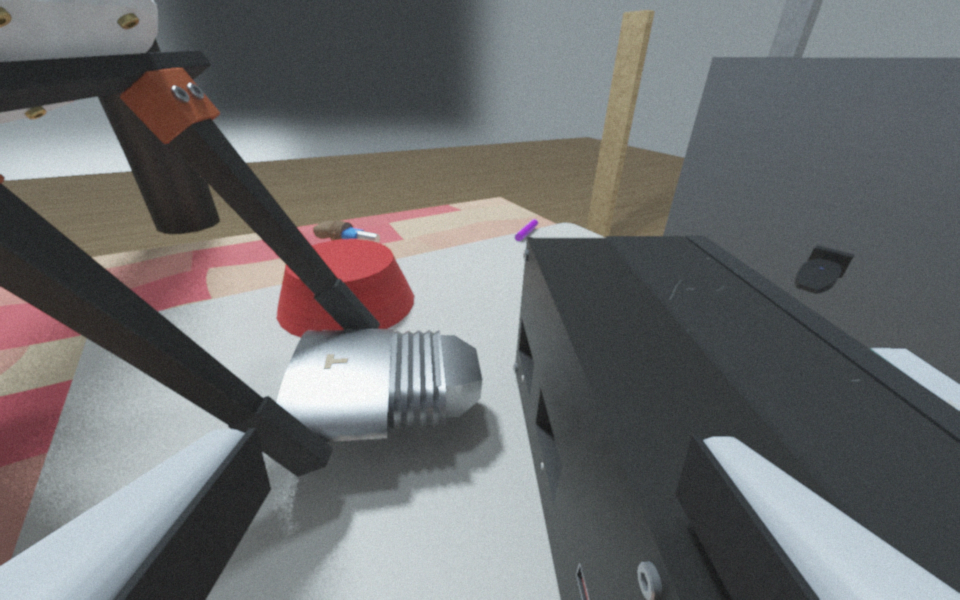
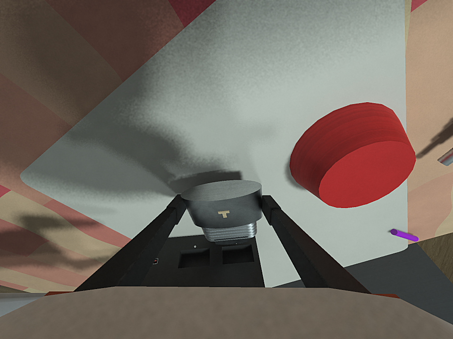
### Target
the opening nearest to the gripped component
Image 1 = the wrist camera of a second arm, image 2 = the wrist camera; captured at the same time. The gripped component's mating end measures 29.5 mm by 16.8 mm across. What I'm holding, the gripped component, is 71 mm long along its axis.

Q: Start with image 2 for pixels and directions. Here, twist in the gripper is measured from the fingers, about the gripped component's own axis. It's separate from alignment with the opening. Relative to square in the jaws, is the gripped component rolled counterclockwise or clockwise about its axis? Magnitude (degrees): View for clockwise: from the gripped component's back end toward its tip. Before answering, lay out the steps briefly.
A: Across its tip, its midline runs from (223, 239) to (242, 237)
Square in the fingers, that would run from (223, 239) to (242, 238)
So it's rolled about 2° counterclockwise
Answer: Counterclockwise, 2 degrees

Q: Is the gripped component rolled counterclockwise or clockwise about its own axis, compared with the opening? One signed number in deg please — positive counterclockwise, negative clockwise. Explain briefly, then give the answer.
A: Across its tip, its midline runs from (223, 239) to (242, 237)
Matched to the opening, that would run from (223, 240) to (242, 237)
So it's rolled about 2° clockwise
Answer: -2

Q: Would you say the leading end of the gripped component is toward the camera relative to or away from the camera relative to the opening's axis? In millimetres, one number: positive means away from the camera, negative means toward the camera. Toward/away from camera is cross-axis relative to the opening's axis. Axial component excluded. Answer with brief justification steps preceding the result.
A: Image 2: tip at (232, 238), opening at (237, 254)
Image 1: tip at (478, 372), opening at (525, 355)
Let g be the gap along the axis, d the offset away from image 2's camera, and s the offset to the right in image 2
s ≈ -3.6 mm
In image 2 it looks 13.5 mm out along the axis: 0.45 g + 0.89 d + 0.02 s = 13.5
In image 1 it looks 19.2 mm out along the axis: 0.98 g + 0.11 d + 0.13 s = 19.2
Solving: g = 19.5 mm, d = 5.4 mm
Answer: +5.4

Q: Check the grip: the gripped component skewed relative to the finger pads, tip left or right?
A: Right

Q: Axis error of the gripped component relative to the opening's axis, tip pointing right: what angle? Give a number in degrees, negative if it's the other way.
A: +5

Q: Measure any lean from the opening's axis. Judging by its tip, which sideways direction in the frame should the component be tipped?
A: Left

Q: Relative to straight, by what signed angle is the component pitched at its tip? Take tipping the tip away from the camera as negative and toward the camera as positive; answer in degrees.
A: -3°

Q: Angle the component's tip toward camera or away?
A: toward
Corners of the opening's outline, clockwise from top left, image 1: (521, 316), (534, 363), (529, 399), (518, 350)
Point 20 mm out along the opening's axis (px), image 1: (476, 356)
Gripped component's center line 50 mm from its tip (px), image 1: (350, 378)
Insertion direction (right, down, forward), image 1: [1.00, -0.01, 0.06]
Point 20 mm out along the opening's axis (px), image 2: (236, 243)
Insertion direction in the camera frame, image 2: [0.07, 0.75, 0.65]
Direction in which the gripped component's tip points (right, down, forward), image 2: [0.15, 0.71, 0.68]
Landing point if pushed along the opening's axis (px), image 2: (233, 248)
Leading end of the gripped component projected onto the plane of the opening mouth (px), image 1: (525, 372)
